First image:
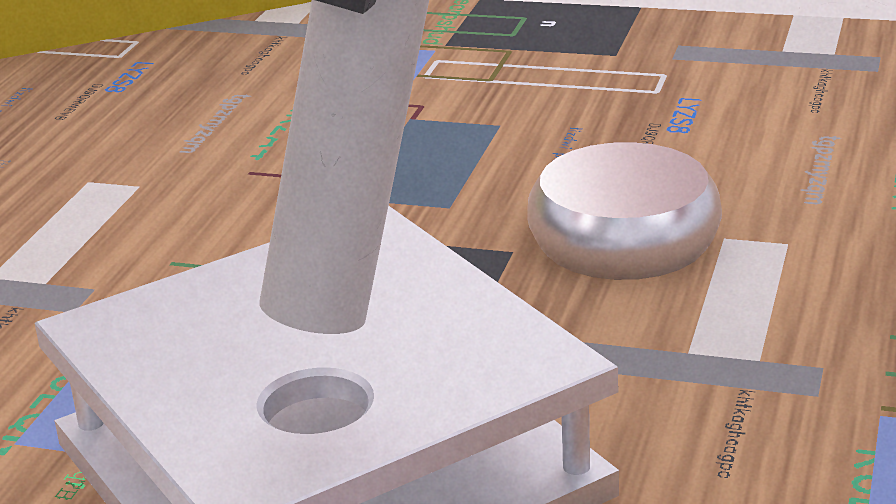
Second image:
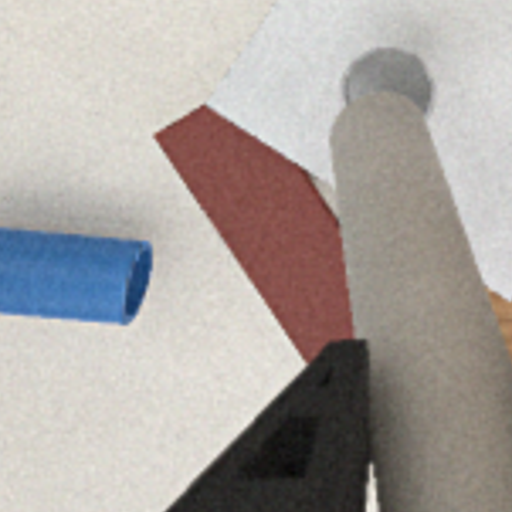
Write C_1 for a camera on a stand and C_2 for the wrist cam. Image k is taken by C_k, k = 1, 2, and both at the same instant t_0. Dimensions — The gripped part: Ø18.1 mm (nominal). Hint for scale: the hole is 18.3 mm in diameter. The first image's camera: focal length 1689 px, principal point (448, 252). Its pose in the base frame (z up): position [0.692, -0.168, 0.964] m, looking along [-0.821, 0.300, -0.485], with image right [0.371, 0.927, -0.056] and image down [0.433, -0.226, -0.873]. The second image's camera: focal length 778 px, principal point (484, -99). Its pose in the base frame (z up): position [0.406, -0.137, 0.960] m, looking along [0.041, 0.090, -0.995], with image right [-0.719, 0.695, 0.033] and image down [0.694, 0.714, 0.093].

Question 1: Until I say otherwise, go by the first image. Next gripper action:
Swing the gripped part's tail end 15° left and 7° closer to the camera, pivoting on its tip. Move the gripped part 1.3 mm left and 0.7 mm farther from the camera. Then slide it straight in.
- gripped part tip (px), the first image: (312, 310)
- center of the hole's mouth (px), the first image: (315, 399)
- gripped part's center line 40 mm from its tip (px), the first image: (355, 83)
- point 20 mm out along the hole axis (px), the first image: (304, 300)
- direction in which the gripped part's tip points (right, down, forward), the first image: [-0.20, 0.92, 0.35]
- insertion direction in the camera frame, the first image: [0.06, 0.87, 0.49]
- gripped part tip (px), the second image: (378, 135)
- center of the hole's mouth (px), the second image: (387, 94)
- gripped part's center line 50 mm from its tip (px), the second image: (431, 352)
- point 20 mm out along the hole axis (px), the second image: (377, 131)
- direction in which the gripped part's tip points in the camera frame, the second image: [-0.26, -0.26, 0.93]
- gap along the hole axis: 18.2 mm
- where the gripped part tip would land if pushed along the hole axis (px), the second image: (387, 101)
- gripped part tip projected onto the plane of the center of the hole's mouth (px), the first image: (322, 401)
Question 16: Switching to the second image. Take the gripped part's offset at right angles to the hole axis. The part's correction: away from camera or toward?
Toward the camera.
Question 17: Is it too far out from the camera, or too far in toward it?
Too far out from the camera, 1.4 mm.
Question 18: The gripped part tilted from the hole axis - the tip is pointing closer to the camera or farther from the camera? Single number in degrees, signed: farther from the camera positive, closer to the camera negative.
-7
